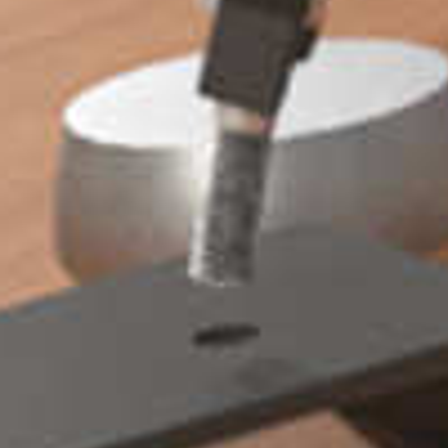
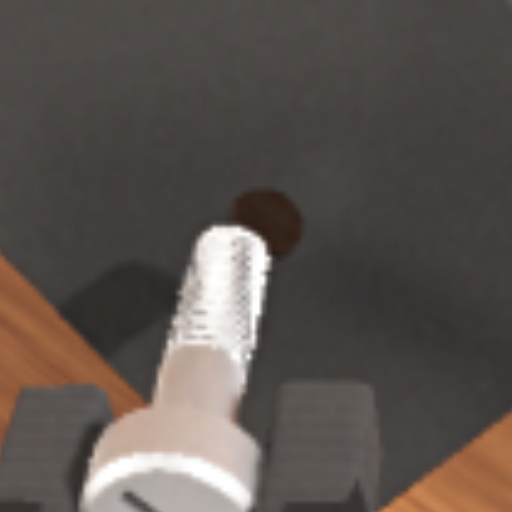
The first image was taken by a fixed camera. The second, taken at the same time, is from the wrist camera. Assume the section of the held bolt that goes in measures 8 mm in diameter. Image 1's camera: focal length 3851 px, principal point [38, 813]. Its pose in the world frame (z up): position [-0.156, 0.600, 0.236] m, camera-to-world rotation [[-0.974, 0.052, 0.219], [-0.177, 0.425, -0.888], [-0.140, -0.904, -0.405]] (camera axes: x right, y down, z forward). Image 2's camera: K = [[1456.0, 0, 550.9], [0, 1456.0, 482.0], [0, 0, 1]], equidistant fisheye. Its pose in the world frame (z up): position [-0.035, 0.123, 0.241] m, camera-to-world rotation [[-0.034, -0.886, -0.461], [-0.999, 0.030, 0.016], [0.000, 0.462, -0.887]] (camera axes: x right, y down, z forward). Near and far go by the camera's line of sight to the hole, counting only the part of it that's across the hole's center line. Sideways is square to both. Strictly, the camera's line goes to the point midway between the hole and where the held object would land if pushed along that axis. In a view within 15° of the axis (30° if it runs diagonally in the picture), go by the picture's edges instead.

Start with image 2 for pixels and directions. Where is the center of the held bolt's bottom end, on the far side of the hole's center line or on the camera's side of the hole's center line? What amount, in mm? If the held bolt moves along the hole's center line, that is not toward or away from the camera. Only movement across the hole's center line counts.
1.9 mm to the far side

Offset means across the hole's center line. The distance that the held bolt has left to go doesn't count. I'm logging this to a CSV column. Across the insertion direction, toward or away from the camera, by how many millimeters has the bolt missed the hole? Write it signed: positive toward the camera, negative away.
-1.9

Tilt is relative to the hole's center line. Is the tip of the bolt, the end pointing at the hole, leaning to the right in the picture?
No

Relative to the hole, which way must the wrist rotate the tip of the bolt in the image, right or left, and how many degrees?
Right, 10.4 degrees

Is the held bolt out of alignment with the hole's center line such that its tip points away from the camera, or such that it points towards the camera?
Towards

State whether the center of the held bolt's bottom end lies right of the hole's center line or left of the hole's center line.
Left
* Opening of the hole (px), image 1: [225, 335]
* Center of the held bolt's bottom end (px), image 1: [221, 279]
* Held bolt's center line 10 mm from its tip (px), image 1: [233, 199]
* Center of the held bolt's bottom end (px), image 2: [230, 257]
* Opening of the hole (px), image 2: [264, 225]
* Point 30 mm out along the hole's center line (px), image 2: [202, 330]
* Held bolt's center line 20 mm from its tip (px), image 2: [202, 379]
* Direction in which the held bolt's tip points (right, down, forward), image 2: [-0.04, -0.67, 0.74]
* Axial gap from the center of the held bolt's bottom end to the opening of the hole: 7.7 mm
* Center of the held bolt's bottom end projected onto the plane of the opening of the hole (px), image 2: [245, 234]
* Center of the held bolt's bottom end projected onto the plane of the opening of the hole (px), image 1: [229, 340]
